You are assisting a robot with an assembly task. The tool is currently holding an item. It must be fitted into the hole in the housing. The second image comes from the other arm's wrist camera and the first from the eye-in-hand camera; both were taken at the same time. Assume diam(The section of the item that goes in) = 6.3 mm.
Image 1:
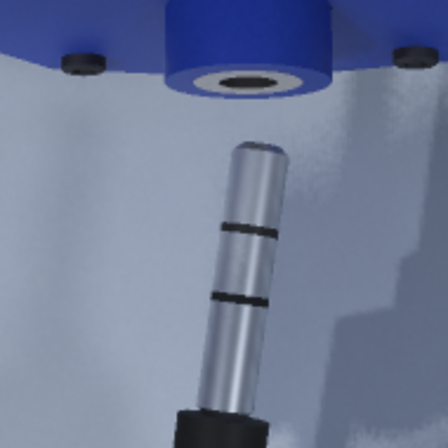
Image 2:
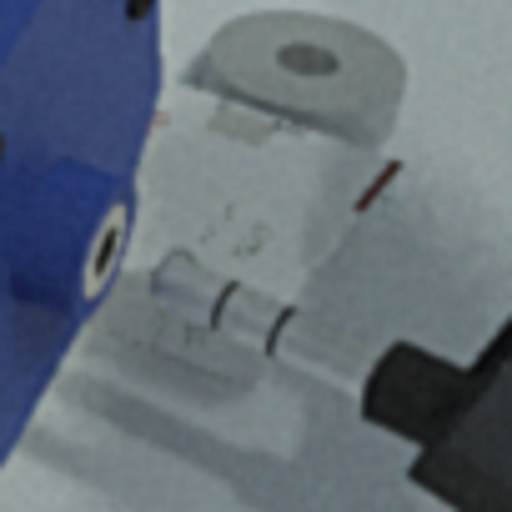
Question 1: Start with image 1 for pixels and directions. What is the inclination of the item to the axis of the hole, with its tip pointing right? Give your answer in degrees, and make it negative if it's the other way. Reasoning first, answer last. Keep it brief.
Tip at (261, 145)
30 mm back along its center line: (223, 417)
If it were straight, that would be at (264, 420)
The difference has a component of 40.4 px left
At about 9.16 px/mm, that's 40.4 / 9.16 = 4.4 mm
Its tail end leans asin(4.4 / 30) = 8° that way, so its tip points right
So: 8
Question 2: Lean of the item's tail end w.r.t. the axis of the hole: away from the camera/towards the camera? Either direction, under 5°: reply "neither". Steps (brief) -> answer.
If it were straight, the item would be seen about 81° from end-on
It's seen about 82° from end-on
Its tail end leans 82 - 81 = 1° away from the camera, so its tip points towards the camera
So: neither
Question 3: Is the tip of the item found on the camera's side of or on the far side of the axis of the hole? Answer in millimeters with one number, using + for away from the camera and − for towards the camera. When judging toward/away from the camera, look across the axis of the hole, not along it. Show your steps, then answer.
Image 1: tip at (261, 145), hole at (248, 82)
Image 2: tip at (159, 275), hole at (105, 251)
Let g be the gap along the axis, d the offset away from image 1's camera, and s the offset to the right in image 1
s ≈ 1.5 mm
In image 1 it looks 7.0 mm out along the axis: 0.98 g + 0.21 d = 7.0
In image 2 it looks 0.5 mm across the axis (down is positive): 0.85 d - 0.53 s = 0.5
Solving: g = 6.8 mm, d = 1.5 mm
So: 1.5
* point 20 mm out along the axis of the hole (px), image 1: (248, 265)
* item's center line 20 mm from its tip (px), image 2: (306, 343)
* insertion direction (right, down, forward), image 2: [-0.87, -0.35, 0.34]
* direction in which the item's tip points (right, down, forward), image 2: [-0.79, -0.43, 0.44]
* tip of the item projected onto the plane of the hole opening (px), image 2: (108, 256)
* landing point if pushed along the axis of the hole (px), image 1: (261, 85)
